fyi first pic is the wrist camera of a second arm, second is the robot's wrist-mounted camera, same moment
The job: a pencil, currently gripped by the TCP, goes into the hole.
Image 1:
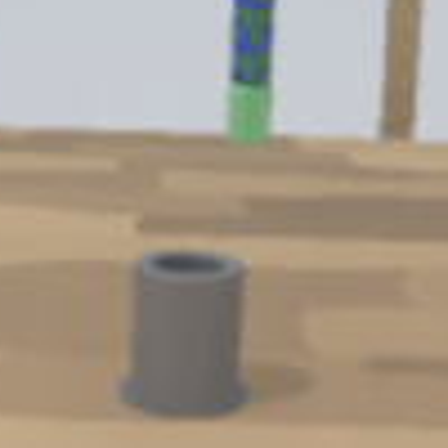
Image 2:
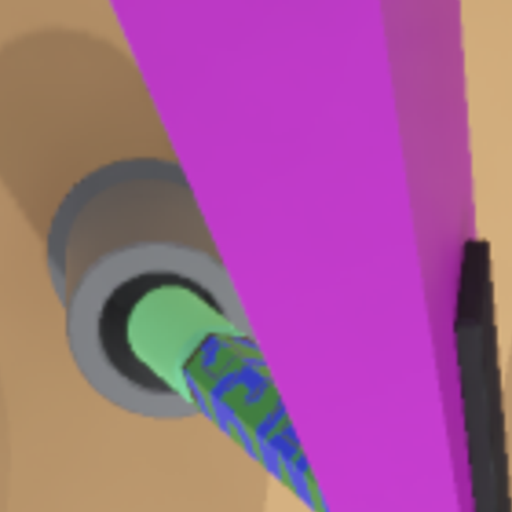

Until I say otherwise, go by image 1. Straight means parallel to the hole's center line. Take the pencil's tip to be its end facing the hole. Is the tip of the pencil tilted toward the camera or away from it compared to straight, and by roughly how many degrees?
Away from the camera, 22°

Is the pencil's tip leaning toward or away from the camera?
It's leaning away from the camera.

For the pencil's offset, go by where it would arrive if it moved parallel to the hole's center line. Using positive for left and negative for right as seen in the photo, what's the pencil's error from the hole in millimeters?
-8.8 mm

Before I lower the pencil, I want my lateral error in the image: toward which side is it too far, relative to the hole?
The right.

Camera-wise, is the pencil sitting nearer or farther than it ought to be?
farther
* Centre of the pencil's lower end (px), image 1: (247, 137)
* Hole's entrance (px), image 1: (189, 263)
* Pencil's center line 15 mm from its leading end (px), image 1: (252, 56)
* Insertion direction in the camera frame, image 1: [-0.04, 0.97, 0.22]
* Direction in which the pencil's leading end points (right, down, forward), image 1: [-0.02, 0.82, 0.57]
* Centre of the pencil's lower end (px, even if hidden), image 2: (163, 323)
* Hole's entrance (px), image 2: (163, 333)
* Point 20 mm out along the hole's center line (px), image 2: (173, 409)
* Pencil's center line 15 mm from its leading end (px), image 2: (240, 387)
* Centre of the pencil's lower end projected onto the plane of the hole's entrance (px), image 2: (153, 248)
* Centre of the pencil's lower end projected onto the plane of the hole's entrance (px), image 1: (241, 263)

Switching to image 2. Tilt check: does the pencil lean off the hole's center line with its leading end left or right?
Left

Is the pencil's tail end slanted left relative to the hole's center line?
No
